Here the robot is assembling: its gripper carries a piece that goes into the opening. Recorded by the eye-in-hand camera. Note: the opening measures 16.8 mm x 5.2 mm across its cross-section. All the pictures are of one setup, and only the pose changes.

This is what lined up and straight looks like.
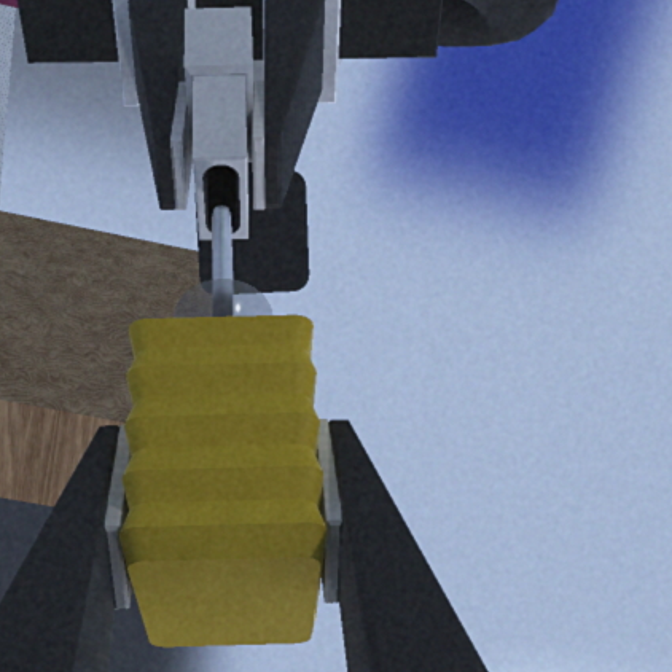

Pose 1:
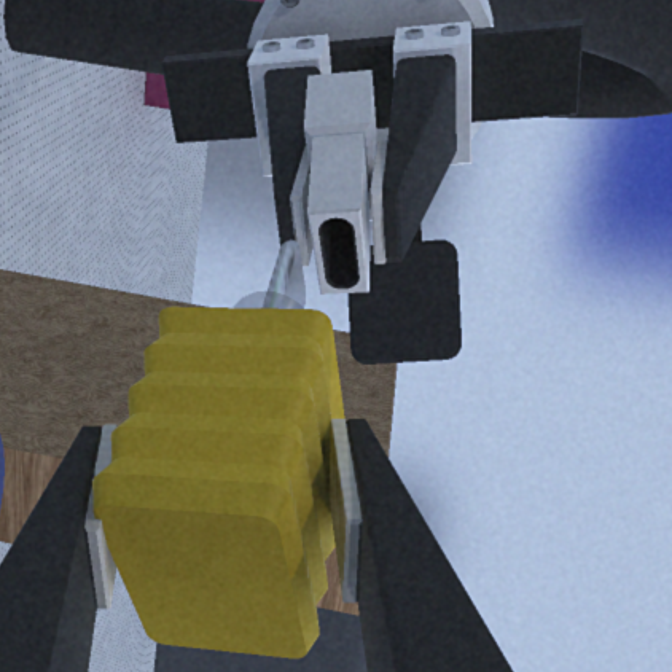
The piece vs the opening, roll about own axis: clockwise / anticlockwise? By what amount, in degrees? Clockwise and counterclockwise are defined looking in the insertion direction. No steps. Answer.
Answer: anticlockwise, 1°
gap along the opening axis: 2.5 mm

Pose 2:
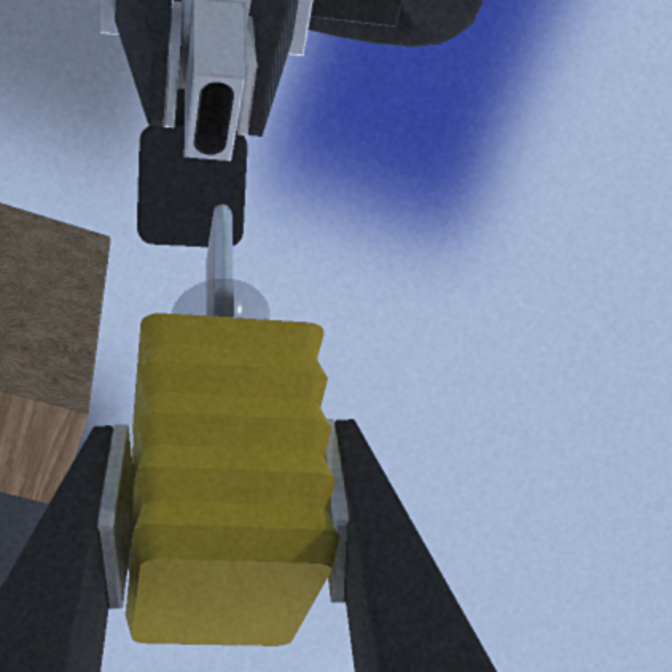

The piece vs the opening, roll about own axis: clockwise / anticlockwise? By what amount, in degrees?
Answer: 0°
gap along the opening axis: 27.2 mm

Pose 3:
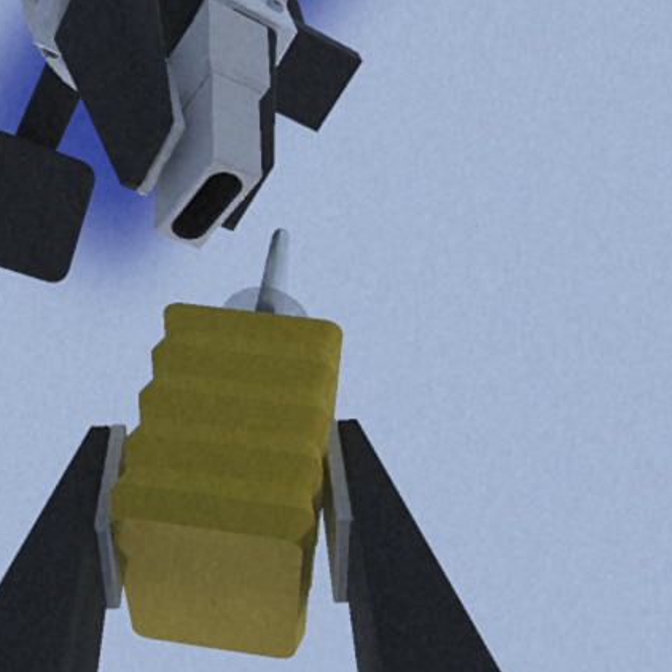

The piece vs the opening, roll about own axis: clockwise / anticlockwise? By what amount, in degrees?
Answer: anticlockwise, 32°
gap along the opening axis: 1.5 mm

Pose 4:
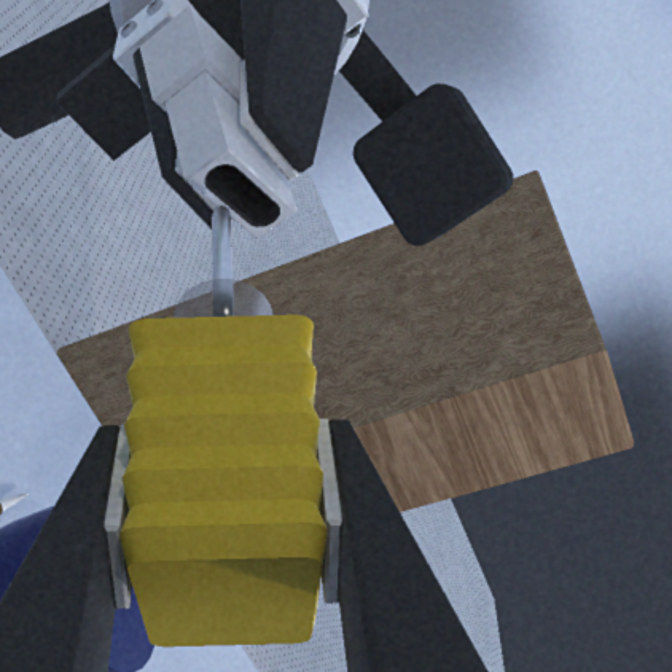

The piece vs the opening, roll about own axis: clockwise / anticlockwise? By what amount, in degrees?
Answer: clockwise, 36°
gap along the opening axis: 2.6 mm
